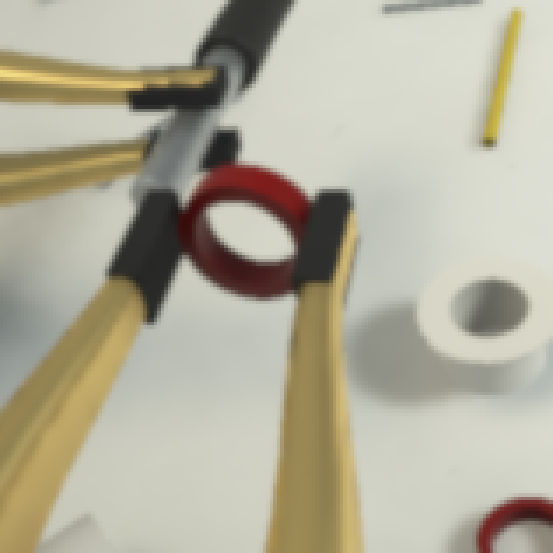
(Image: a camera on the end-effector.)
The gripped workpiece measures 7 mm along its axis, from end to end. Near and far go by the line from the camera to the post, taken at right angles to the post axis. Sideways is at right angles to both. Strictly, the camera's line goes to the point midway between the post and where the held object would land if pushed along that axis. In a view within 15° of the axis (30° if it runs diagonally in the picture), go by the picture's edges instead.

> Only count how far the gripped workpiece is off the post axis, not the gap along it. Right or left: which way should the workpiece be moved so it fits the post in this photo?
left
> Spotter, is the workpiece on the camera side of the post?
Yes
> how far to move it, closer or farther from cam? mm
farther, 29.5 mm
